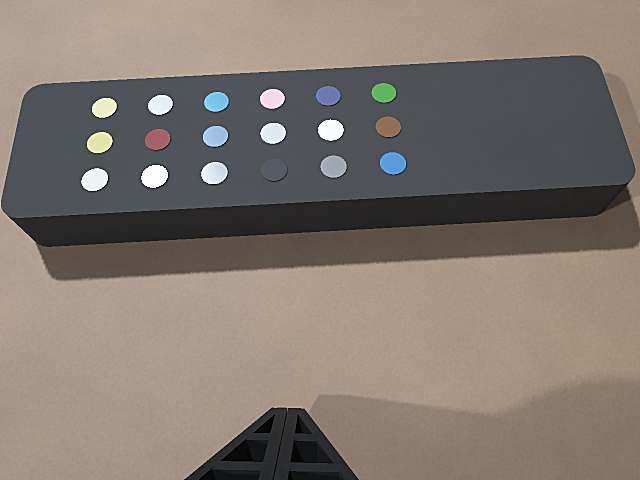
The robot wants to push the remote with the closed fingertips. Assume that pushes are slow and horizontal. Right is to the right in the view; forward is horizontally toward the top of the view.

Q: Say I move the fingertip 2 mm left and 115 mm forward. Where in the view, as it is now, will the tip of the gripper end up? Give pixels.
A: (289, 52)

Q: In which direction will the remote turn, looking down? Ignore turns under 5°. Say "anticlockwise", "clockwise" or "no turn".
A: clockwise
